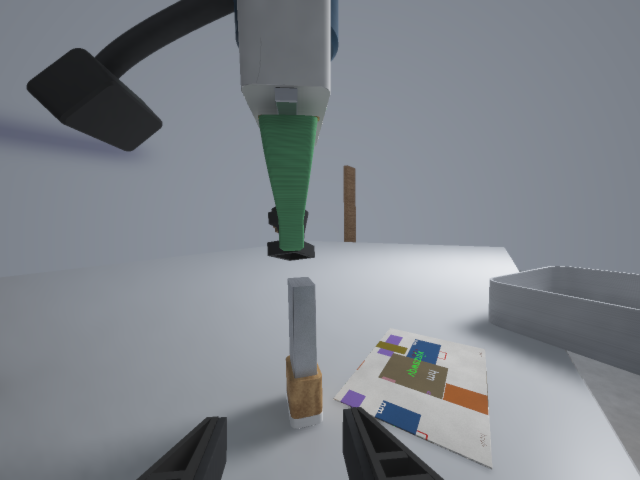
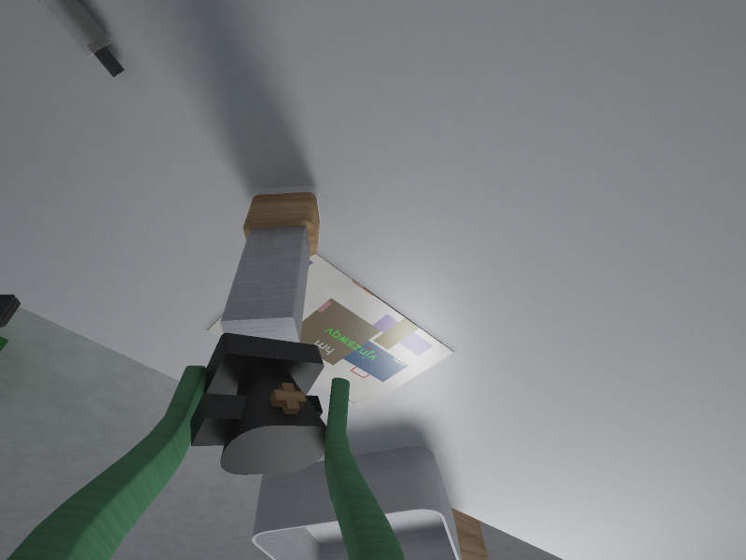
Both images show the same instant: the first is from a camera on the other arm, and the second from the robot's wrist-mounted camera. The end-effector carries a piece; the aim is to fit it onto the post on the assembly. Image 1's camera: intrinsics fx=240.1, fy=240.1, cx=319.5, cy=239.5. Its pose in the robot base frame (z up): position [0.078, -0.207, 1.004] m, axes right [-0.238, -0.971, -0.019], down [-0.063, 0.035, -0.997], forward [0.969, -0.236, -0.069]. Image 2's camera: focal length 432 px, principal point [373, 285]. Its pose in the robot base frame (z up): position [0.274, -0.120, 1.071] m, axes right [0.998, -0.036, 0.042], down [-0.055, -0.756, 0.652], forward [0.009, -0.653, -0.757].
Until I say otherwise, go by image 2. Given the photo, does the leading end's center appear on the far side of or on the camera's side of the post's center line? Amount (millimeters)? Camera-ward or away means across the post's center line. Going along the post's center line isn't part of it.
5.2 mm to the camera's side

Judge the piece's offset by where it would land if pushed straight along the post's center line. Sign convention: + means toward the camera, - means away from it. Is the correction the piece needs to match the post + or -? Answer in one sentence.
The correction is -.

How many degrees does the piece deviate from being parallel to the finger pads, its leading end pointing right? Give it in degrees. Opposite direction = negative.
-20.4

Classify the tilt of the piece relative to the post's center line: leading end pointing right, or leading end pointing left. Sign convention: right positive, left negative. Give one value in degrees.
-16.3

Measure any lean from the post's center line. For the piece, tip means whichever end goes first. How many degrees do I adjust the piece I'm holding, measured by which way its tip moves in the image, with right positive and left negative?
16.3°

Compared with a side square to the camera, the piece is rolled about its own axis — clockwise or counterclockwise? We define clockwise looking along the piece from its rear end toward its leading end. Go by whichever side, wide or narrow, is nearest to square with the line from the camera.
clockwise

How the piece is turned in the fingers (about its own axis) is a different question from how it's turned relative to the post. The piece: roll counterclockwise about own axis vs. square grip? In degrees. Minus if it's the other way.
-23.5

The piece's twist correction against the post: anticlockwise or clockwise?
The twist correction is anticlockwise.

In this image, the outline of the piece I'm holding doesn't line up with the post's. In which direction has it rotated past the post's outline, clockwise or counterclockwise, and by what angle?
Clockwise, 32.6°.

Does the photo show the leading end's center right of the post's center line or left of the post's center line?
right

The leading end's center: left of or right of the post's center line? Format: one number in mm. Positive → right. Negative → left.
+2.0
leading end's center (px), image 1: [292, 256]
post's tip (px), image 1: [300, 281]
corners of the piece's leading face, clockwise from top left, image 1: [266, 255], [297, 251], [315, 257], [289, 261]
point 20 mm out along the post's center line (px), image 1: [299, 251]
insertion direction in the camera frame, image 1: [0.02, 1.00, 0.07]
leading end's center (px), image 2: [261, 361]
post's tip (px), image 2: [260, 334]
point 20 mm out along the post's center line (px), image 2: [251, 380]
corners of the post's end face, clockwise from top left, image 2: [219, 321], [293, 317], [300, 346], [230, 350]
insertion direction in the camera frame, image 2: [-0.04, -0.65, 0.76]
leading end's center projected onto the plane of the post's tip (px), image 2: [268, 325]
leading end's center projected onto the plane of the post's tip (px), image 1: [293, 280]
